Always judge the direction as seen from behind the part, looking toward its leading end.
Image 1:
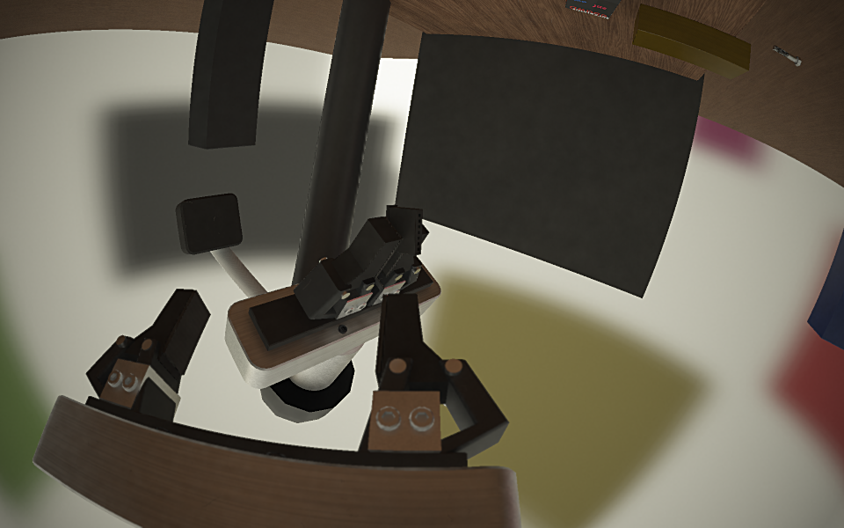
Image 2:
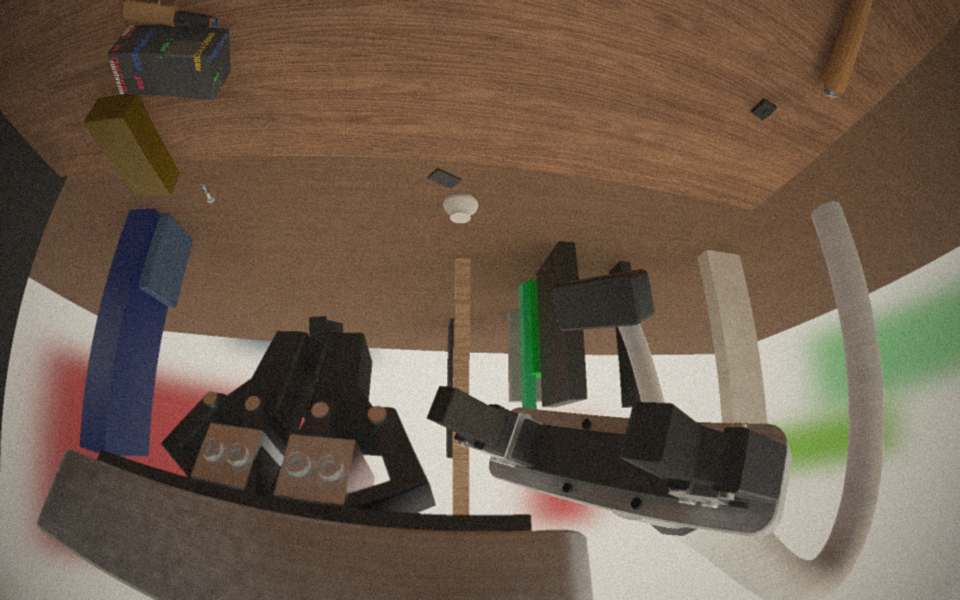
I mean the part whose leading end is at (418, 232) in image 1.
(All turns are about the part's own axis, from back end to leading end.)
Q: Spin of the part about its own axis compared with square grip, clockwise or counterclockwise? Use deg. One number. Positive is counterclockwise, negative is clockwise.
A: 4
